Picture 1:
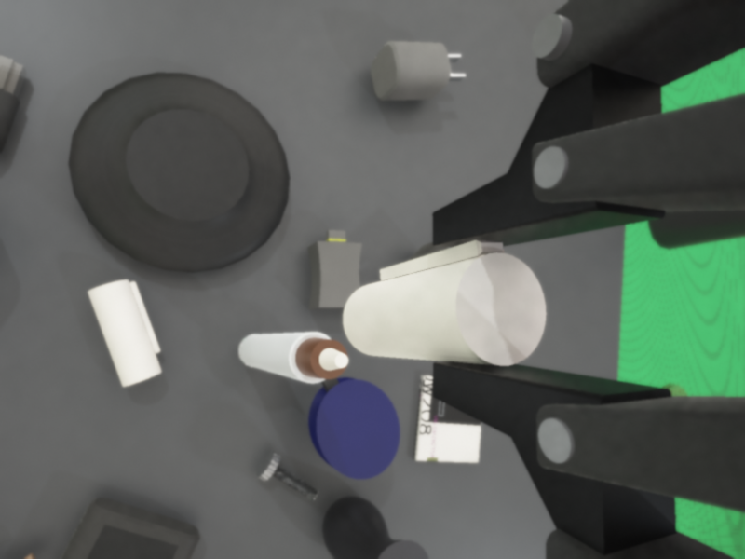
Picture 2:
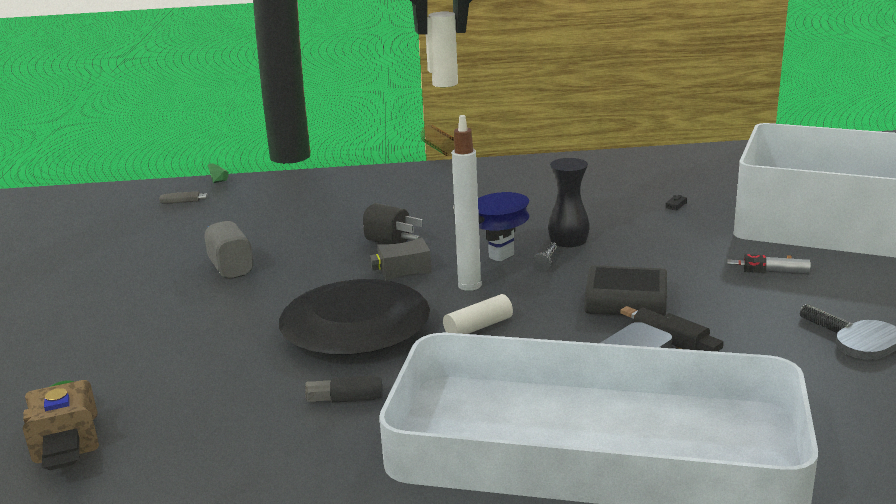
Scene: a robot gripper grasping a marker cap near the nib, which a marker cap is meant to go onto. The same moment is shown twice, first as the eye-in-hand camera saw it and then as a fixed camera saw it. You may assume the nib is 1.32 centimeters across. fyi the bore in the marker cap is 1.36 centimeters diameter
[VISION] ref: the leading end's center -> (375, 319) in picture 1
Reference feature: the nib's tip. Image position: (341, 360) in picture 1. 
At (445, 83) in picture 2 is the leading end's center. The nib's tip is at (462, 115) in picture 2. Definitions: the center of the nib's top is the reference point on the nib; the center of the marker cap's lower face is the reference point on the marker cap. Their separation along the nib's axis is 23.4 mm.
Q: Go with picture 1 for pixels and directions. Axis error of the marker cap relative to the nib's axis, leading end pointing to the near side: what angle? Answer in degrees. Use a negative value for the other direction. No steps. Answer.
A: 0
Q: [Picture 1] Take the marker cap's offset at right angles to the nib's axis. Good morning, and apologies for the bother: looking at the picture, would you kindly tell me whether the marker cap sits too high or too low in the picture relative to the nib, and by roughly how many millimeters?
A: Too high, by 10.7 mm
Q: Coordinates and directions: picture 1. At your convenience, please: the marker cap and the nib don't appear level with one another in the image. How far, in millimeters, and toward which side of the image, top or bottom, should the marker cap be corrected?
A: Toward the bottom, 10.7 mm
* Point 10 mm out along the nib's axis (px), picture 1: (355, 362)
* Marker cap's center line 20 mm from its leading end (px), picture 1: (417, 315)
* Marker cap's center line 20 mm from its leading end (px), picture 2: (443, 54)
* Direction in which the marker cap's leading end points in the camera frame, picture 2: [0.05, 0.90, 0.43]
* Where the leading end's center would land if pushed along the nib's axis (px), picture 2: (446, 117)
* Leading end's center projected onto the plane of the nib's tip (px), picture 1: (341, 322)
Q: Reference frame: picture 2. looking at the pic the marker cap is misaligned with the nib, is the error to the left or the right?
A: to the left
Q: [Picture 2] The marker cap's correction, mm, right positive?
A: 10.4 mm
